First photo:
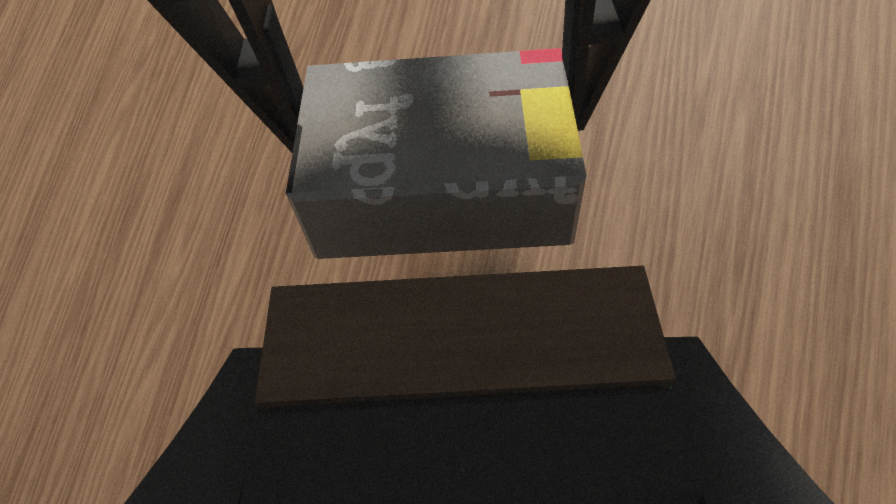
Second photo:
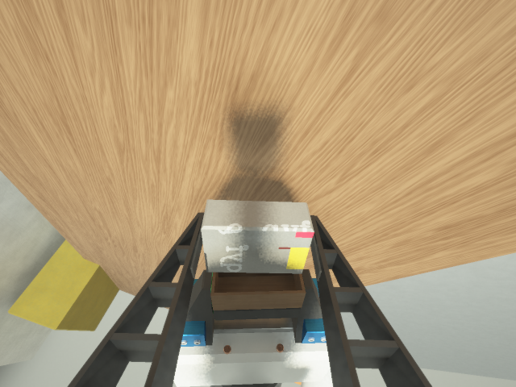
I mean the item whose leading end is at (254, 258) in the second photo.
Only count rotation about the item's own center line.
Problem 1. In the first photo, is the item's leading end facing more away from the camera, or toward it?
toward

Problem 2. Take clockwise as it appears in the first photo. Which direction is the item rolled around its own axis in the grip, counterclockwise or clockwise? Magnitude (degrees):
clockwise, 2 deg

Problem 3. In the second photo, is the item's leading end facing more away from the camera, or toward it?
away

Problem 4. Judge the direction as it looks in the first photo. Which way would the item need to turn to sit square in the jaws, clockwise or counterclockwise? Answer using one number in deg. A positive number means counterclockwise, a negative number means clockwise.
+2
